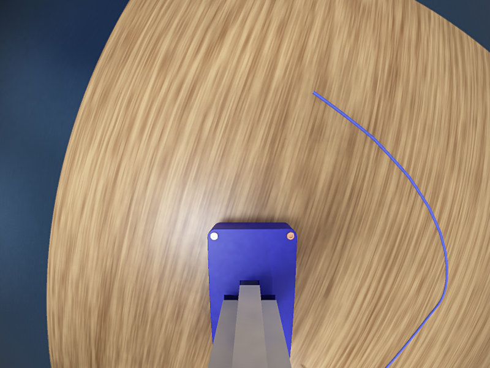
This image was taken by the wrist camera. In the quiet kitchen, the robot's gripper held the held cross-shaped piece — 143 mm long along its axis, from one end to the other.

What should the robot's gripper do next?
It's lined up and straight, so guide it straight in.

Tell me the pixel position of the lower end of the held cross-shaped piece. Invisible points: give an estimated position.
(249, 308)

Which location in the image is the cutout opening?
(249, 303)

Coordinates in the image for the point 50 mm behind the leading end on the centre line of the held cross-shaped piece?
(249, 344)

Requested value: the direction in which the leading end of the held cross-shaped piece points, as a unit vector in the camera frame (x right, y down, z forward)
[0.00, 0.00, 1.00]

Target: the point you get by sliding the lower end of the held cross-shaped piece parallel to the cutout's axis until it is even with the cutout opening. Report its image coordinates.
(249, 303)

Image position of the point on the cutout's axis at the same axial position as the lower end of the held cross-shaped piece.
(249, 308)
